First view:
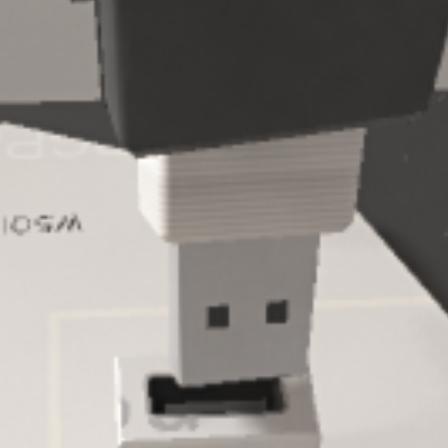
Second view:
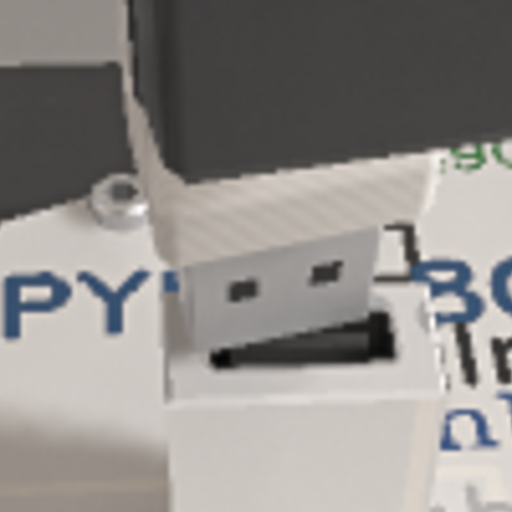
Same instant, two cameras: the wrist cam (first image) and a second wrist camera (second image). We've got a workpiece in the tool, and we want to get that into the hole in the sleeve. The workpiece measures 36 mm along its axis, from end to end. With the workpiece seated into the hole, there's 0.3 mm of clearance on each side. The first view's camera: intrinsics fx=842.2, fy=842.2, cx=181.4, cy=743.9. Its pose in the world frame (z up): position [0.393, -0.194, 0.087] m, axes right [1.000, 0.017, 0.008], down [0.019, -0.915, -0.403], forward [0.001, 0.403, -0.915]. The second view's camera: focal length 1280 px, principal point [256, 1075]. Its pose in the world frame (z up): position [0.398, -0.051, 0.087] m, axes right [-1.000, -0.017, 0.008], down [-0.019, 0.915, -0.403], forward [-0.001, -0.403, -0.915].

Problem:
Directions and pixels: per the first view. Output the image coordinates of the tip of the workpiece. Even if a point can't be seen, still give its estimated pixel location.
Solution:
[237, 372]
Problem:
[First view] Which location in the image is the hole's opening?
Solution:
[215, 393]
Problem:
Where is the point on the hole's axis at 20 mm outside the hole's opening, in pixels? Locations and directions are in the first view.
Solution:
[227, 178]
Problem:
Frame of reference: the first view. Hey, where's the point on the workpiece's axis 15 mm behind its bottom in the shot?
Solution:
[245, 180]
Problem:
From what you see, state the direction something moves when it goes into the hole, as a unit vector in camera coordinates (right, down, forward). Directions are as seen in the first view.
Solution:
[-0.01, 0.40, 0.92]
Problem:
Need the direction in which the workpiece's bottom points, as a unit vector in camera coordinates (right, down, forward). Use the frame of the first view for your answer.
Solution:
[0.00, 0.71, 0.71]
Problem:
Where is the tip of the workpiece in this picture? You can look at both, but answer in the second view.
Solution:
[273, 306]
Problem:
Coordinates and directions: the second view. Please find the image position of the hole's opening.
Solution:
[300, 339]
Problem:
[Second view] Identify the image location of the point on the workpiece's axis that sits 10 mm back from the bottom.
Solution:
[279, 196]
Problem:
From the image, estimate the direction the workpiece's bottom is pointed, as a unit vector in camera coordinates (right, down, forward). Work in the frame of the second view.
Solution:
[-0.02, 0.05, 1.00]
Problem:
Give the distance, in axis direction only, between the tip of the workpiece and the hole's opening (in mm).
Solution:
2.4 mm
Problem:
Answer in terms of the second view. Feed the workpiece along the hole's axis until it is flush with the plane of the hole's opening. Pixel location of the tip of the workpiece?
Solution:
[272, 340]
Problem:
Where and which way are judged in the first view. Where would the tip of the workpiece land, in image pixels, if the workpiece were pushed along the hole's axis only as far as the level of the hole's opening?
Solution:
[235, 392]
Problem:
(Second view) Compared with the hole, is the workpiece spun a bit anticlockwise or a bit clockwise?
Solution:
anticlockwise
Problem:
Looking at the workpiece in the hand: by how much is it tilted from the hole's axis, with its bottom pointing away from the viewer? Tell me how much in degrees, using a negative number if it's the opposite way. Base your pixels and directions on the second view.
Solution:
21
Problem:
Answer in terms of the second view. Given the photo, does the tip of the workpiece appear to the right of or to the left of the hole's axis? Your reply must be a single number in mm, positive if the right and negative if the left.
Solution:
-1.9
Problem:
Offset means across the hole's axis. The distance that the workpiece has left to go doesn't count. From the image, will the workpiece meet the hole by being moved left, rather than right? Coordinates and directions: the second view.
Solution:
No
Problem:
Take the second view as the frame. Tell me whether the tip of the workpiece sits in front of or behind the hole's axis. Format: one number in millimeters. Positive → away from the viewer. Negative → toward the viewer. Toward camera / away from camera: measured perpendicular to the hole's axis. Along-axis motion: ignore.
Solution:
-0.2
